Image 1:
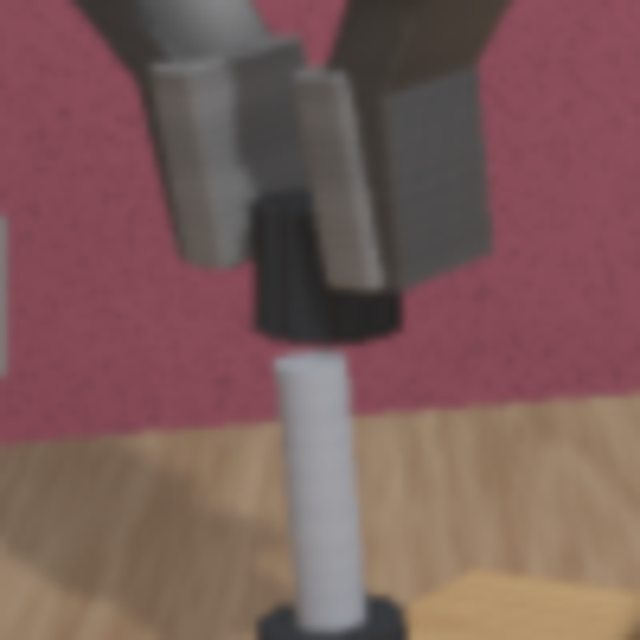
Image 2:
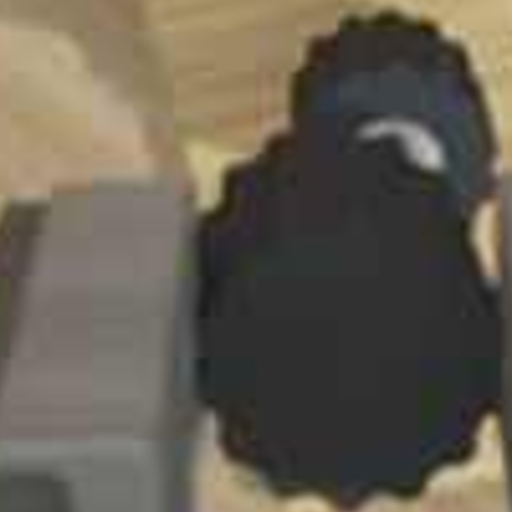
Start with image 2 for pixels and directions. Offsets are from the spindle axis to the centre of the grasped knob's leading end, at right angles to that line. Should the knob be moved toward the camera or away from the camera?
away from the camera

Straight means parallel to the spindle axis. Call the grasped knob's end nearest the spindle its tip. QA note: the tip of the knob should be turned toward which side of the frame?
Right

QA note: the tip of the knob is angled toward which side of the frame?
Left

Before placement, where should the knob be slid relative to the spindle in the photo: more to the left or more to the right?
It should be slid more to the right.

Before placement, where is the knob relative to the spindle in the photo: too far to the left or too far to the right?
It's too far to the left.
